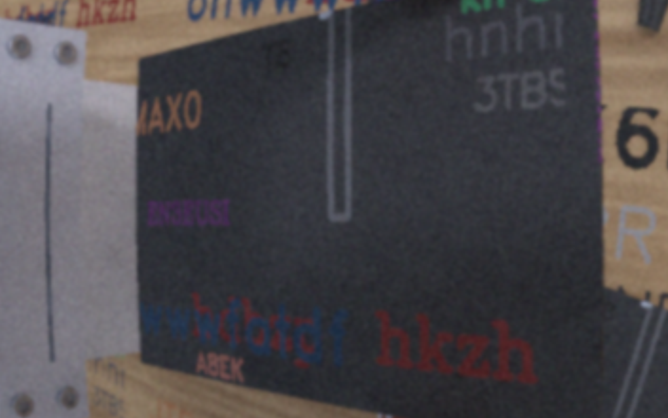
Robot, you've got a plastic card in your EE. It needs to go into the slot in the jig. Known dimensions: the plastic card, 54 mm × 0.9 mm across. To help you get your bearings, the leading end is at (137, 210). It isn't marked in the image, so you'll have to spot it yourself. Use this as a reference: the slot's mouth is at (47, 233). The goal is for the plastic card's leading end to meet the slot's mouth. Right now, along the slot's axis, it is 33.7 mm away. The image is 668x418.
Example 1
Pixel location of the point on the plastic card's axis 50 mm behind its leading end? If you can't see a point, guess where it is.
(348, 207)

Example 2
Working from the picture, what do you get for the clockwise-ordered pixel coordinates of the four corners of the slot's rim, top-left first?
(46, 108), (52, 108), (54, 357), (49, 358)

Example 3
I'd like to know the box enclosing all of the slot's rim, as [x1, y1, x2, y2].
[46, 108, 54, 358]

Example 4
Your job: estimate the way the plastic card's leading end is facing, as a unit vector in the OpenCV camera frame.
[-0.83, 0.01, 0.56]

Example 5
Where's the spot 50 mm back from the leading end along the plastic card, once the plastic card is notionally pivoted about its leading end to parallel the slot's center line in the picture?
(350, 212)

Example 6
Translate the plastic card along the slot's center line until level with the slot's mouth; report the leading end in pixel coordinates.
(49, 210)

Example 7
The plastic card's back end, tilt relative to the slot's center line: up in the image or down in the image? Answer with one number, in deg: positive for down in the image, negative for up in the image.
-0.7

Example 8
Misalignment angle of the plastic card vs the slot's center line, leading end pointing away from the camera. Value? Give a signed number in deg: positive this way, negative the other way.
0.5
